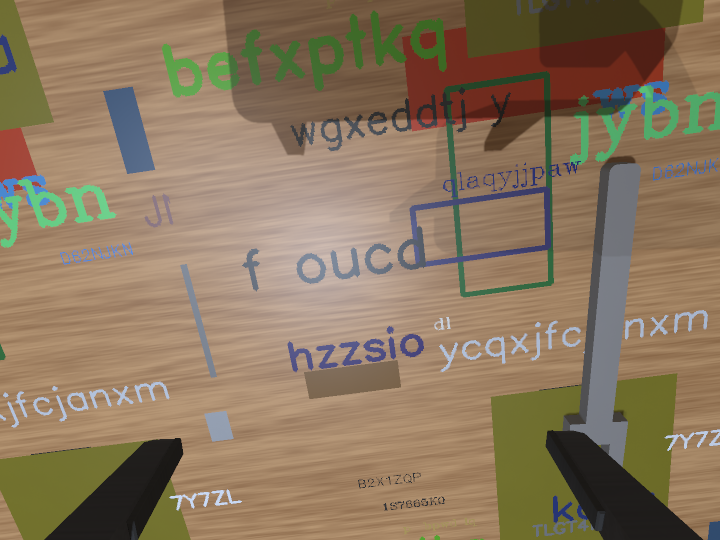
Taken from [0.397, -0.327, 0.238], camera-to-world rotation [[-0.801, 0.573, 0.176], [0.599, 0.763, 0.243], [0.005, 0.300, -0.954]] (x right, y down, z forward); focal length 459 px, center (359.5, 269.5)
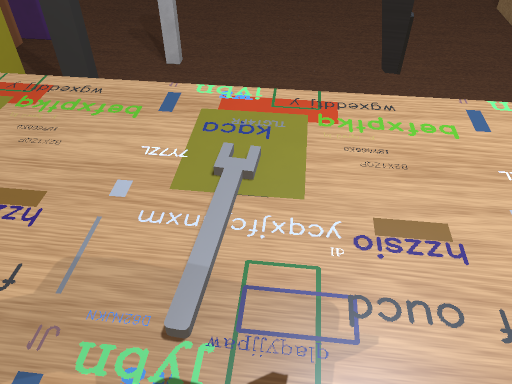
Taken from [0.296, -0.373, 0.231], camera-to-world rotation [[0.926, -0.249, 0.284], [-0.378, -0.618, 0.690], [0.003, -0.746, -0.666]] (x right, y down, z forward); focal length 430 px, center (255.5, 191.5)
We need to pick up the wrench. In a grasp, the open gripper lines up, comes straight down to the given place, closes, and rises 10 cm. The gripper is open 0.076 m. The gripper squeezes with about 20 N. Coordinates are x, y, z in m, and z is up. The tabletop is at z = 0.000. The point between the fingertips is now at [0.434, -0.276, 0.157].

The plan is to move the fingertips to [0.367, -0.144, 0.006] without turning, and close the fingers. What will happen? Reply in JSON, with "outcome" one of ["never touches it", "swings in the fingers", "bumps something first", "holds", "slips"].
{"outcome": "holds"}

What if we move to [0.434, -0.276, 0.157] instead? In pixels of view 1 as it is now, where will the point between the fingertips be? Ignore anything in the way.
[366, 440]

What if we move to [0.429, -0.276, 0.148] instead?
[381, 404]

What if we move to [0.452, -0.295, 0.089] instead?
[287, 304]

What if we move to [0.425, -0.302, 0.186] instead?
[304, 421]

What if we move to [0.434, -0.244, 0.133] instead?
[432, 463]

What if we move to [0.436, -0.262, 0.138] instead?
[388, 435]

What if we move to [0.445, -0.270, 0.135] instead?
[343, 423]

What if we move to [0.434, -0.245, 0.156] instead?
[446, 532]
